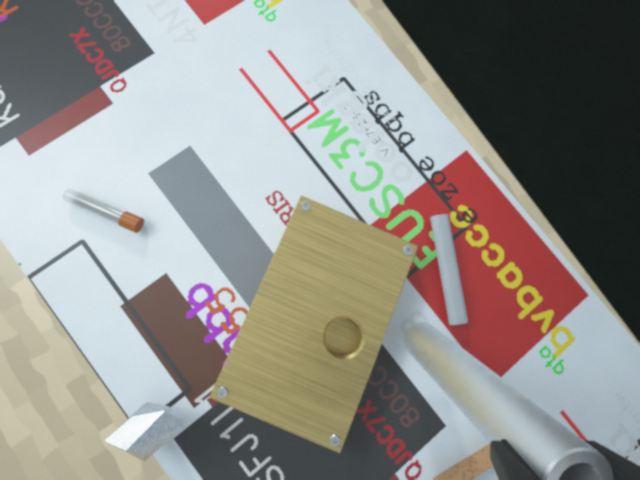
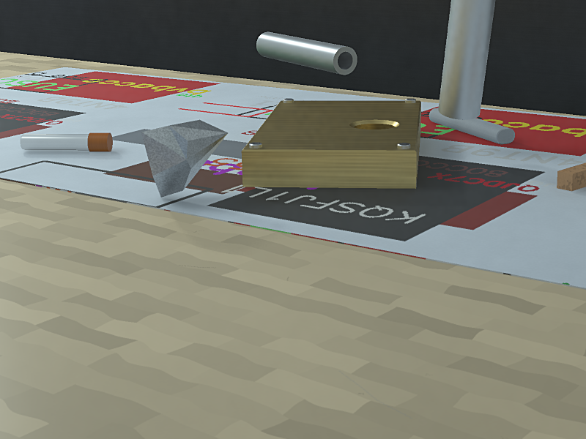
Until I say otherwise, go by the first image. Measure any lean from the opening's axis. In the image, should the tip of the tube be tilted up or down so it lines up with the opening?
down
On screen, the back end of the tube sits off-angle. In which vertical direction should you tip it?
Up
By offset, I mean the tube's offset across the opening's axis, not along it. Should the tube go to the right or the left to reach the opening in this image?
The left
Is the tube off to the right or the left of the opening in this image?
The right
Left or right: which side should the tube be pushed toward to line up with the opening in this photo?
left
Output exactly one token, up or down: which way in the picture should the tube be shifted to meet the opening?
up
